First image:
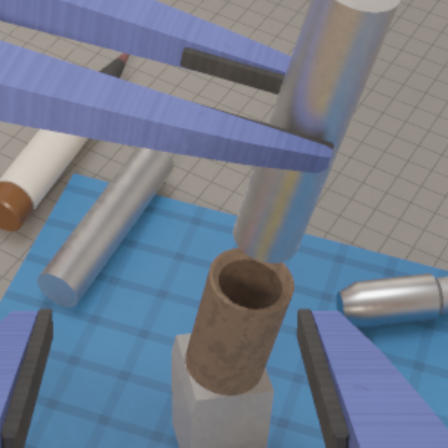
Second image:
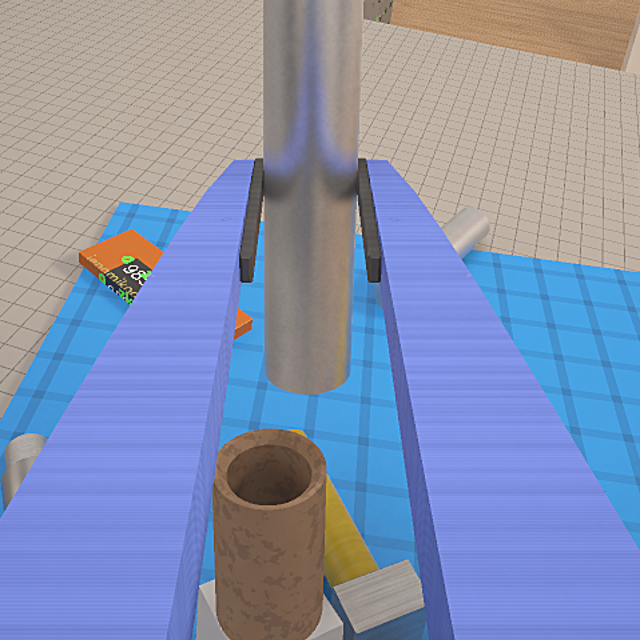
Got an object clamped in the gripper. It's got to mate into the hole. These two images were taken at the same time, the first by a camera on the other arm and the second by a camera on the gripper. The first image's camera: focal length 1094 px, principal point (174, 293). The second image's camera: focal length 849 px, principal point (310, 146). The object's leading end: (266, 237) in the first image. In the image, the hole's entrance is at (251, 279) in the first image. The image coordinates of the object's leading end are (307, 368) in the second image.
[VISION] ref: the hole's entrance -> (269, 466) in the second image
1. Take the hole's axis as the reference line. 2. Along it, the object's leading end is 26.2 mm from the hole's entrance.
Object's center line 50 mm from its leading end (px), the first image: (319, 95)
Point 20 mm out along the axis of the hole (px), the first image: (267, 233)
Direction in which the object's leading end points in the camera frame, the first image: [-0.19, 0.63, 0.75]
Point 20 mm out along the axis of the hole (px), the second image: (269, 391)
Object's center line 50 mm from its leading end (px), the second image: (310, 144)
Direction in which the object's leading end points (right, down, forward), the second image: [-0.01, 0.94, 0.33]
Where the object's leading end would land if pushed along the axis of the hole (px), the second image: (305, 467)
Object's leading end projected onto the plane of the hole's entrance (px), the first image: (245, 299)
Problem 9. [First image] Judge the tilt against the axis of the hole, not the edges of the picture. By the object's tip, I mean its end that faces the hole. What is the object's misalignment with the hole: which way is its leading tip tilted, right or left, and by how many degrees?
Left, 2 degrees
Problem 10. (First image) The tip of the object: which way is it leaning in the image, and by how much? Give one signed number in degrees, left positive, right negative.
2°
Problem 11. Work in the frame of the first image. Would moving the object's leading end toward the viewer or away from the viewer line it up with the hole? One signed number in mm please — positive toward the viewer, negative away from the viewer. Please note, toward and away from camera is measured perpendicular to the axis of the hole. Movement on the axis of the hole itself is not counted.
-8
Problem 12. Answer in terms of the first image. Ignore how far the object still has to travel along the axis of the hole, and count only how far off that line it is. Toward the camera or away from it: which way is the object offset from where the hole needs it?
Toward
